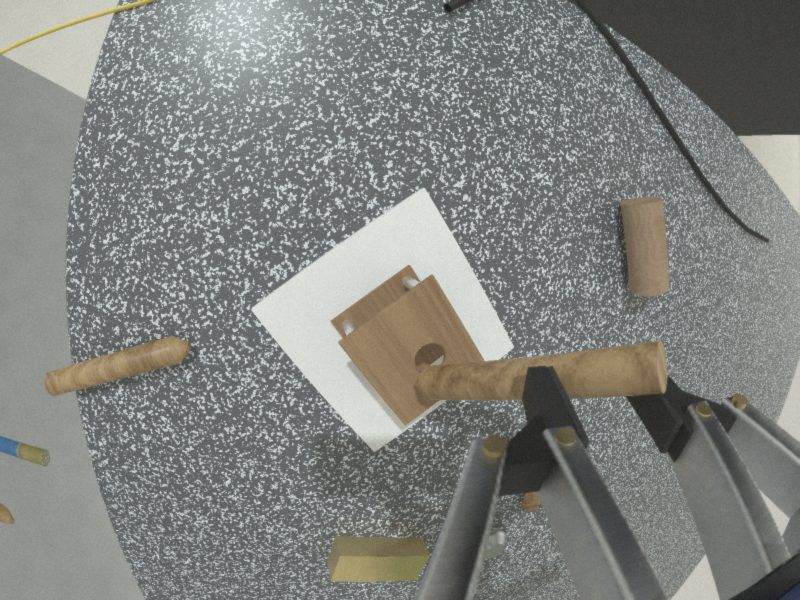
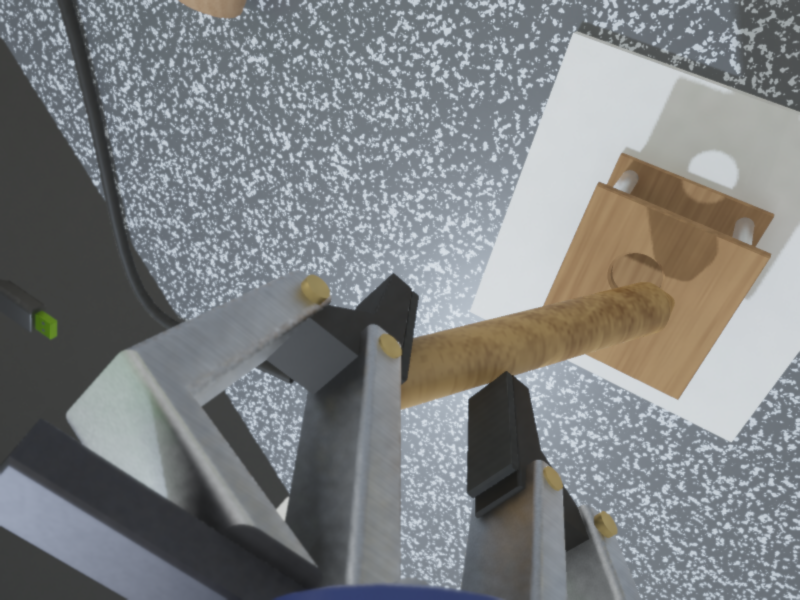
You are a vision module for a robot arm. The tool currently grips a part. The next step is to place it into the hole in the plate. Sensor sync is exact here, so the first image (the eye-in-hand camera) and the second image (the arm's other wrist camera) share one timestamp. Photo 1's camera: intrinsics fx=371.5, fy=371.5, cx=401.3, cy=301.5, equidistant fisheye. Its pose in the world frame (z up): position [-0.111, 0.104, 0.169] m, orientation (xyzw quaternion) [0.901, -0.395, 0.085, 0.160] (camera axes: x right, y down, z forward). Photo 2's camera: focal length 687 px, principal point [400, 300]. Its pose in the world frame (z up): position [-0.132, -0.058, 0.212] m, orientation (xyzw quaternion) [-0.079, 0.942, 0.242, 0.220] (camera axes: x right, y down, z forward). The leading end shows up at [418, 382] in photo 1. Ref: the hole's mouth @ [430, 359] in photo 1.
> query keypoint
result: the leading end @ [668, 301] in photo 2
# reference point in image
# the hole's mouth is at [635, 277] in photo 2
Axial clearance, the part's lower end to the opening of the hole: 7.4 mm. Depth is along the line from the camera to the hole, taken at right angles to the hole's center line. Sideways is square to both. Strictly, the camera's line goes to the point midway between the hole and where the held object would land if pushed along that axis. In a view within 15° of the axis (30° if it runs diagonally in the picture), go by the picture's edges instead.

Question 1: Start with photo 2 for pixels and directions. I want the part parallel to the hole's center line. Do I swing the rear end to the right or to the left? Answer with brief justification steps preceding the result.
Leading end at [668, 301]
50 mm back along its center line: [519, 342]
If it were straight, that would be at [632, 407]
The difference has a component of 130.3 px to the left
At about 4.89 px/mm, that's 130.3 / 4.89 = 26.6 mm
Its rear end leans asin(26.6 / 50) = 32° that way, so its leading end points to the right
Final answer: Right

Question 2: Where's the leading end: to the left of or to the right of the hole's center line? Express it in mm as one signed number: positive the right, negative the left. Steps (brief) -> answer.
Leading end at [668, 301], hole at [635, 277]
Gap along the axis ≈ 7.4 mm
Pushed straight in, it lands at [672, 290]
Its miss has a component of 38.8 px to the right
Scale that way ≈ 3.93 px/mm
Offset = 38.8 / 3.93 = 9.9 mm
Final answer: 9.9
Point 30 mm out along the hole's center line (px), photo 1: [460, 390]
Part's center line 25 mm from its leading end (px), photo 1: [465, 381]
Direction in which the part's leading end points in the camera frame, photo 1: [-0.63, 0.18, 0.76]
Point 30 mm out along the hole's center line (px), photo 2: [612, 327]
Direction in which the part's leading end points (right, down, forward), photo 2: [0.85, -0.18, 0.49]
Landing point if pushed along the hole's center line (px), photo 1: [413, 375]

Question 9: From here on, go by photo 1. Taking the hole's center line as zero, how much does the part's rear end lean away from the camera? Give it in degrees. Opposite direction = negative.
-2

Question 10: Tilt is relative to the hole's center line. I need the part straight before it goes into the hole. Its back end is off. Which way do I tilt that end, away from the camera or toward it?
Away from the camera.
